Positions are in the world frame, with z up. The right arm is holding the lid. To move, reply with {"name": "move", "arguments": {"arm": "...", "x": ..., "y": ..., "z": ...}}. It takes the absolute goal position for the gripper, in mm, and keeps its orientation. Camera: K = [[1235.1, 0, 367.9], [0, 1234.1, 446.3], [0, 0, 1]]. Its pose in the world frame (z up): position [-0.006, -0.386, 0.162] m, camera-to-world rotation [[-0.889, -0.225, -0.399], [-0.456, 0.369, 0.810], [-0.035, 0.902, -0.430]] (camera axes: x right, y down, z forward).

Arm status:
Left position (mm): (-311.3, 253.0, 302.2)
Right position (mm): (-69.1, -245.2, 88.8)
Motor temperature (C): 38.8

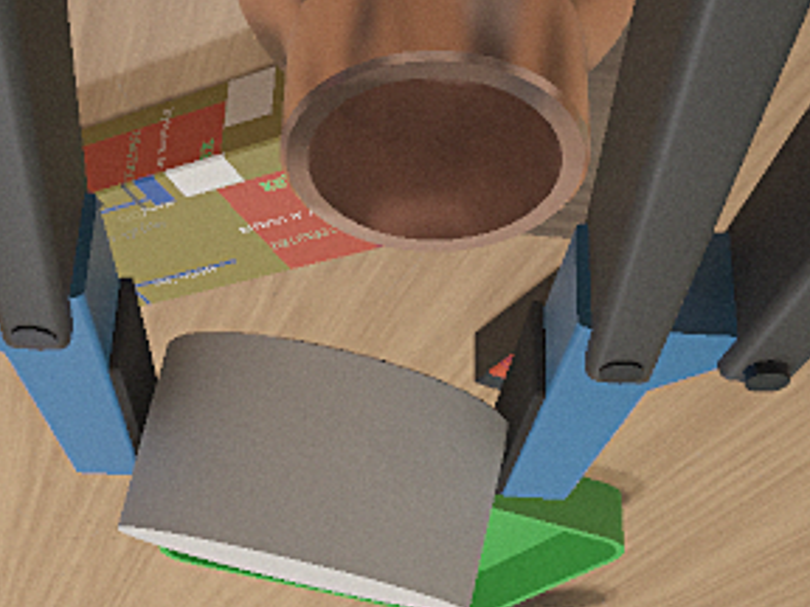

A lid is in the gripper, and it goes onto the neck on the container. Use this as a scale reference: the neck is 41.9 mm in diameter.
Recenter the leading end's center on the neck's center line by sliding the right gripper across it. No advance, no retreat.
{"name": "move", "arguments": {"arm": "right", "x": -75.4, "y": -258.8, "z": 88.8}}
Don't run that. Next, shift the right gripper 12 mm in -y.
{"name": "move", "arguments": {"arm": "right", "x": -69.1, "y": -257.2, "z": 88.8}}
